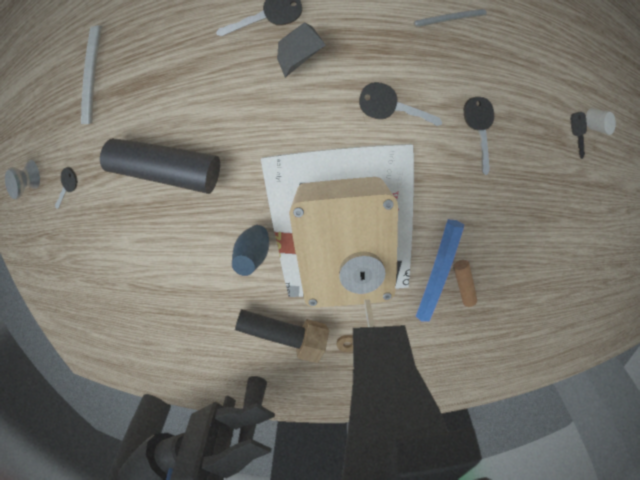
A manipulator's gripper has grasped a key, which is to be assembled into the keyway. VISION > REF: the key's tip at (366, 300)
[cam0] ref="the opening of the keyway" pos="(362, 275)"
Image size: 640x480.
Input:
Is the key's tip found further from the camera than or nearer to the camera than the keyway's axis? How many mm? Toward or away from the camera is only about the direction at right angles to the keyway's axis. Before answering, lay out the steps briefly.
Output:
Leading end at (366, 300), keyway at (362, 275)
Gap along the axis ≈ 20.4 mm
Pushed straight in, it lands at (363, 278)
Its miss has a component of 3.0 px further from the camera
Scale that way ≈ 1.34 px/mm
Offset = 3.0 / 1.34 = 2.2 mm
Answer: further, 2.2 mm
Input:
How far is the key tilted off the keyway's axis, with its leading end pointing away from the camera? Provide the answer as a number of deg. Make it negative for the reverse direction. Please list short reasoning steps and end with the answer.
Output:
If it were straight, the key would be seen about 41° from end-on
It's seen about 38° from end-on
Its back end leans 41 - 38 = 3° nearer to the camera, so its leading end points further from the camera
Answer: +3
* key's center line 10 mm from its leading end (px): (368, 312)
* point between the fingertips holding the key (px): (376, 352)
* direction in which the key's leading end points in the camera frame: [0.03, -0.42, 0.91]
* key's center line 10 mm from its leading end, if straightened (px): (368, 313)
